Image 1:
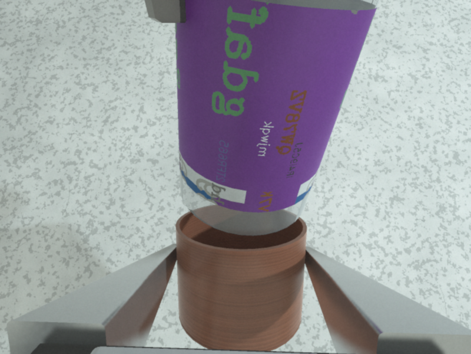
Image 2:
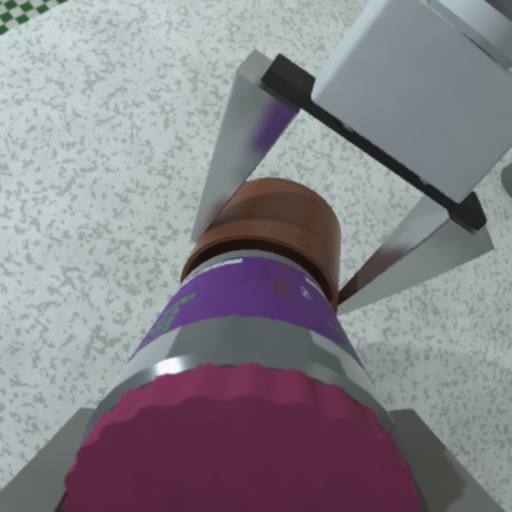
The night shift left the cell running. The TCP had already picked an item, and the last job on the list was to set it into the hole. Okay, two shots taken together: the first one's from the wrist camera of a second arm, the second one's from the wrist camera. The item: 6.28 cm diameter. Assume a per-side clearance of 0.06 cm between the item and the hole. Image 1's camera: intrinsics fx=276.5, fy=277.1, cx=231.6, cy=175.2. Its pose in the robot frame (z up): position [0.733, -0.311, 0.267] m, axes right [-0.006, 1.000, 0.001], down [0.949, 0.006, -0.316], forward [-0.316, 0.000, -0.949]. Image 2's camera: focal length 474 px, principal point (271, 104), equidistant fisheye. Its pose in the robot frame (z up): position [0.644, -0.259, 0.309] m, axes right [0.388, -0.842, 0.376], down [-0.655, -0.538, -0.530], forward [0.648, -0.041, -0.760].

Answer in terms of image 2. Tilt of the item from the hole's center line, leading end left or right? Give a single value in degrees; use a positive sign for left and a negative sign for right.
4
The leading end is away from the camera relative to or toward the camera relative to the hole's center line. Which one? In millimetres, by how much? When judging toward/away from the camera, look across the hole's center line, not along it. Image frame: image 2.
Toward, 2.4 mm
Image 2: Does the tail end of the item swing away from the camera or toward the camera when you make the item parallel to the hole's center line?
Away
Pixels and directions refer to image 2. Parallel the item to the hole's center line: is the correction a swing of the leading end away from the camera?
No
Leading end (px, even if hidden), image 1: (242, 189)
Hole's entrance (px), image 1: (240, 221)
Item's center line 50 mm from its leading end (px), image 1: (257, 94)
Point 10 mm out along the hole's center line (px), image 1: (241, 203)
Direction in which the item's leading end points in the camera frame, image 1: [-0.09, 0.78, 0.62]
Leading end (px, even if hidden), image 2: (250, 326)
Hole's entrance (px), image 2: (257, 300)
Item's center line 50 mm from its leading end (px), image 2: (247, 380)
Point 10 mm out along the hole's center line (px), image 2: (252, 316)
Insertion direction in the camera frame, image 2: [0.15, -0.31, 0.94]
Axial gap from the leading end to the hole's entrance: 18.3 mm
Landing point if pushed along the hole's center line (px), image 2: (258, 296)
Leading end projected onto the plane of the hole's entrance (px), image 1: (242, 223)
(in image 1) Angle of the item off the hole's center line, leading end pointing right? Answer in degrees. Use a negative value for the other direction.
-6
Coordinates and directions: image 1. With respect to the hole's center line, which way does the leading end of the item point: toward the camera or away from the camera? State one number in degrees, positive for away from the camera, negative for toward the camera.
27
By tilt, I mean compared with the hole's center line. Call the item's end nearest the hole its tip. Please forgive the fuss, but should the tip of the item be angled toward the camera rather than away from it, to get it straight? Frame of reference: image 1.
Yes
